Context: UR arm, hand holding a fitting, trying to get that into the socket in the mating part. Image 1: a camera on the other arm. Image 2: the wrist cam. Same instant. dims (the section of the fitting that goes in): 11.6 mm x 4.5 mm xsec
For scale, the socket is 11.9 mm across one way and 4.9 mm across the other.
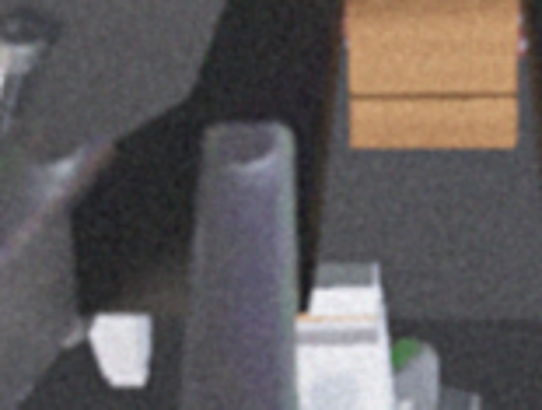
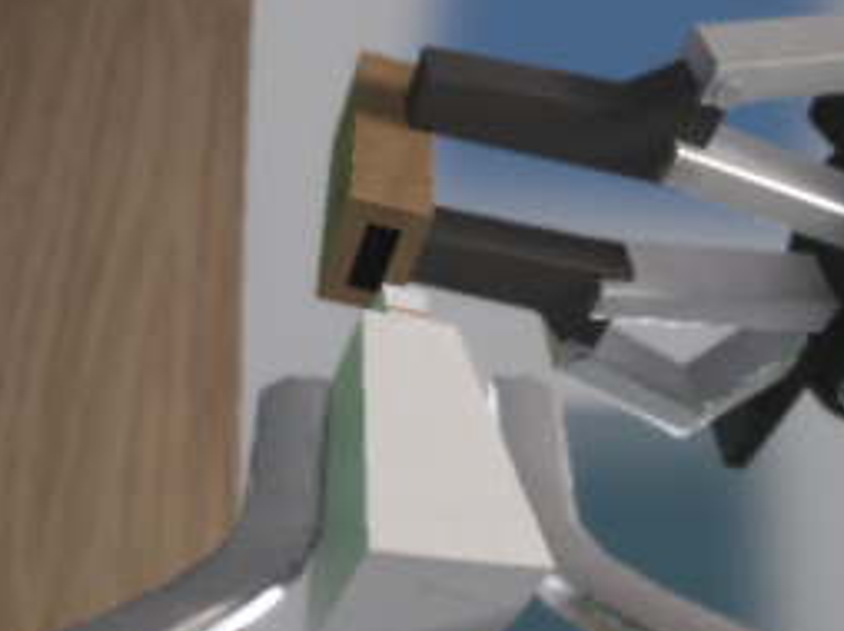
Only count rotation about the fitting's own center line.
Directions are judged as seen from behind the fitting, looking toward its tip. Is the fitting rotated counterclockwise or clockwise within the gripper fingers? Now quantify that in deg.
20 degrees clockwise
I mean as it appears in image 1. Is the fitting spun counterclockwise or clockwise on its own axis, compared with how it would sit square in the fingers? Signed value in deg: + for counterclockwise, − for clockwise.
20
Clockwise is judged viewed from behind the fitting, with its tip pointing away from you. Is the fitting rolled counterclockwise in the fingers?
No
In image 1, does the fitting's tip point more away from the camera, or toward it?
Toward
